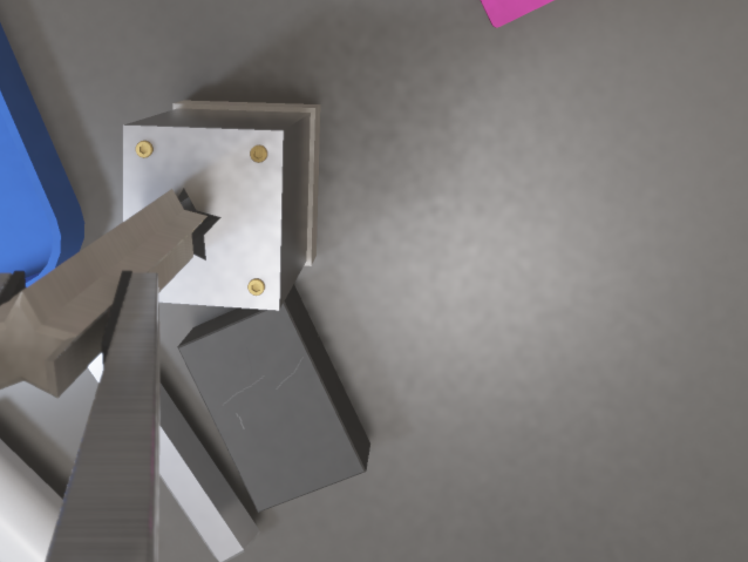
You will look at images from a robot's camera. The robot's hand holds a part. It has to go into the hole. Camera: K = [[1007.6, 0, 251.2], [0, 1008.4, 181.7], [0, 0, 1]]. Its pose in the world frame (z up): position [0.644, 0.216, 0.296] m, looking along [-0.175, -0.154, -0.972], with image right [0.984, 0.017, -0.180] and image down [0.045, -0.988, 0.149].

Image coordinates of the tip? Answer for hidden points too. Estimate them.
(173, 225)
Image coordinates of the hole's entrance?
(183, 227)
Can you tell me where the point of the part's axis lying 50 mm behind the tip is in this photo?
(108, 278)
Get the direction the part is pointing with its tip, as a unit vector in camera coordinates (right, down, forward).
[0.17, -0.16, 0.97]
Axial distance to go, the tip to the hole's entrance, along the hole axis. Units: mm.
2.6 mm
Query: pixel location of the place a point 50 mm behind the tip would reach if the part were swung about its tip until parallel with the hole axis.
(105, 275)
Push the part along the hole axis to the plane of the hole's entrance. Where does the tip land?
(175, 223)
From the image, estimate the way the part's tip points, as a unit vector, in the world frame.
[-0.01, 0.01, -1.00]
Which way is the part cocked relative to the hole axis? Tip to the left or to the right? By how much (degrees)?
Left, 0.7 degrees
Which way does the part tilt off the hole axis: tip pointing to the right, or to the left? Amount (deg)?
Left, 0.7 degrees
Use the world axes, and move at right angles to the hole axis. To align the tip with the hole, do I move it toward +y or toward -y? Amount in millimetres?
-y, 1.0 mm
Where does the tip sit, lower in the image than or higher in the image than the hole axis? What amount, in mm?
Higher, 1.0 mm
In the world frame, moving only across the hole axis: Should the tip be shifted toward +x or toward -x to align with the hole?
+x
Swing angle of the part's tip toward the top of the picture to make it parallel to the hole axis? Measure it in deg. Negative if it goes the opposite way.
-0.6
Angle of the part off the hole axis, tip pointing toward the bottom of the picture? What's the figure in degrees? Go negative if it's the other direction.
-0.6
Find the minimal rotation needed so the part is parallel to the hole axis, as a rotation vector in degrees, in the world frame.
[-1, -1, 0]
